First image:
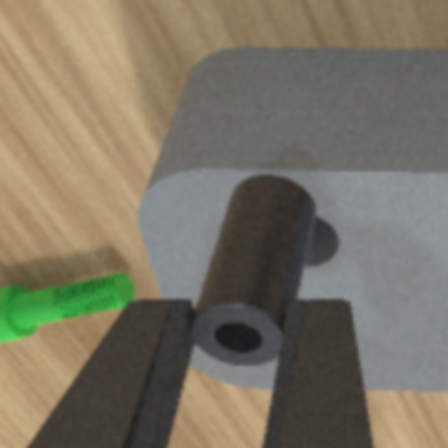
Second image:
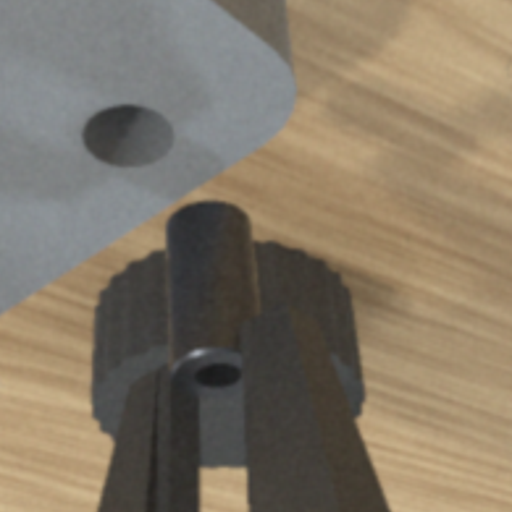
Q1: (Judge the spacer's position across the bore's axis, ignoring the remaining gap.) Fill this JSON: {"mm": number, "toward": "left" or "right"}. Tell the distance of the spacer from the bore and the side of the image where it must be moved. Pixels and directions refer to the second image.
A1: {"mm": 9, "toward": "left"}
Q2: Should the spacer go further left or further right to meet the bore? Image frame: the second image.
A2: left
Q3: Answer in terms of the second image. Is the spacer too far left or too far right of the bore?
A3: right
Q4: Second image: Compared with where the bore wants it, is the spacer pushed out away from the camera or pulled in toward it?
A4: Pushed out
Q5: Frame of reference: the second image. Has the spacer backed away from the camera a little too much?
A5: Yes
